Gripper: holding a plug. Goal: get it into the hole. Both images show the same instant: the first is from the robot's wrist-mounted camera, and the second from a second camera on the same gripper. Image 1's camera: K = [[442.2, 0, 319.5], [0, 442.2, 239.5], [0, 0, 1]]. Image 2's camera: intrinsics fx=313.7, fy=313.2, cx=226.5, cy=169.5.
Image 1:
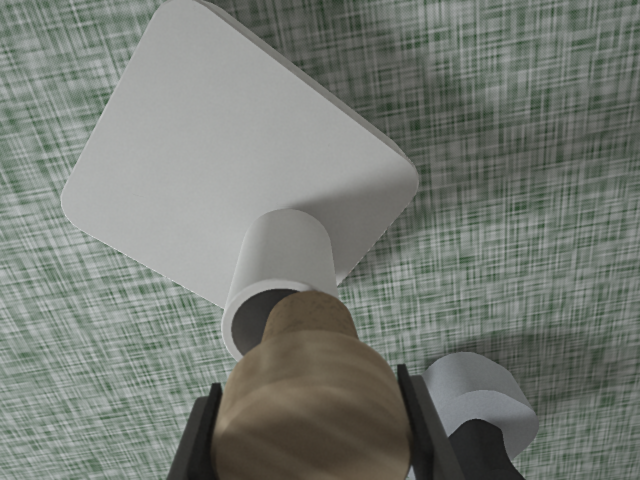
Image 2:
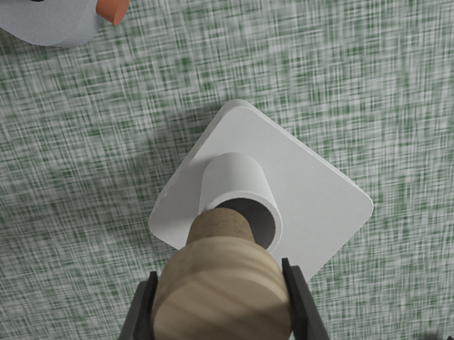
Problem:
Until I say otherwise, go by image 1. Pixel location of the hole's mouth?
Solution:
[282, 331]
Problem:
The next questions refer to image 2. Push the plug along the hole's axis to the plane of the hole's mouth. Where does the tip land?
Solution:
[220, 233]
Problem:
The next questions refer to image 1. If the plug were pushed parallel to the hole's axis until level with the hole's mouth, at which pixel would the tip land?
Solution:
[310, 327]
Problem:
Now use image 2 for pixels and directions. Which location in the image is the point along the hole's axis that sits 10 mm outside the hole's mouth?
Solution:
[242, 247]
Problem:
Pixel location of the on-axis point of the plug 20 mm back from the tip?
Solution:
[221, 276]
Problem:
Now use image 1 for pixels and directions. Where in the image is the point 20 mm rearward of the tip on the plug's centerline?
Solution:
[311, 387]
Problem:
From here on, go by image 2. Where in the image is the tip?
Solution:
[220, 234]
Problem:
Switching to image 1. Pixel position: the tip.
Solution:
[310, 328]
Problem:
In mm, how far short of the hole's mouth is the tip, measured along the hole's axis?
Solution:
0.6 mm
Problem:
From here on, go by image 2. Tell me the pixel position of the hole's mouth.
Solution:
[239, 230]
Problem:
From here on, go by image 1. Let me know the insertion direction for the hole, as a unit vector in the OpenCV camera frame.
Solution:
[-0.04, -0.43, 0.90]
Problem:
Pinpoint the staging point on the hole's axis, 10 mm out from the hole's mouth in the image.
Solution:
[280, 359]
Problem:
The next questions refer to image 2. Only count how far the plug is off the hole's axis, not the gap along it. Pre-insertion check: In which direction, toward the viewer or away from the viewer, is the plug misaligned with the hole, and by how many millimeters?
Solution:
Away from the viewer, 0.7 mm
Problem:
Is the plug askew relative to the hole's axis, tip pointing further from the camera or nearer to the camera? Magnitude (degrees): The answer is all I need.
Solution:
3 deg nearer
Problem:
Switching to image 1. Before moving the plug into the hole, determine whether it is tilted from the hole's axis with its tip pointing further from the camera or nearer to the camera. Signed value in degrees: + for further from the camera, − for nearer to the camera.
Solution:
3
